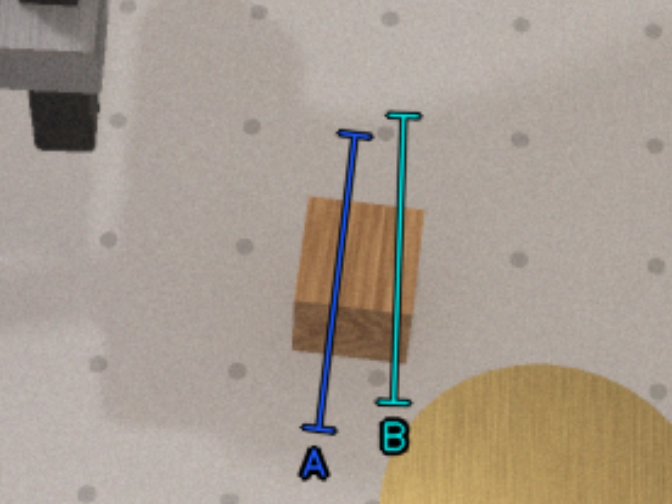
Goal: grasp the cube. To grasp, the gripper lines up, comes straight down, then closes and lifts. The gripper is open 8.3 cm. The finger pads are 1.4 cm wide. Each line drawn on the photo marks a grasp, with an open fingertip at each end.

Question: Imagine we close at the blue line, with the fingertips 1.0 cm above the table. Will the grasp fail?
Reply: No
